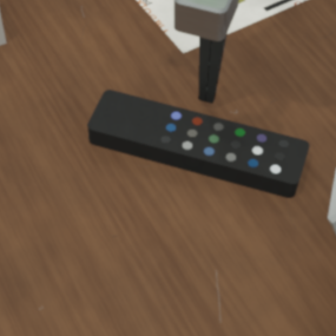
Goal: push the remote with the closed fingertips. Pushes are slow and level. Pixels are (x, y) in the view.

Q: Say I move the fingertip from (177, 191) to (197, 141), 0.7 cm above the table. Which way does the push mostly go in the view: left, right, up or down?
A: up

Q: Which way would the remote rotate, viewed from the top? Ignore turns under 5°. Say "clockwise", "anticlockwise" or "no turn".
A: no turn
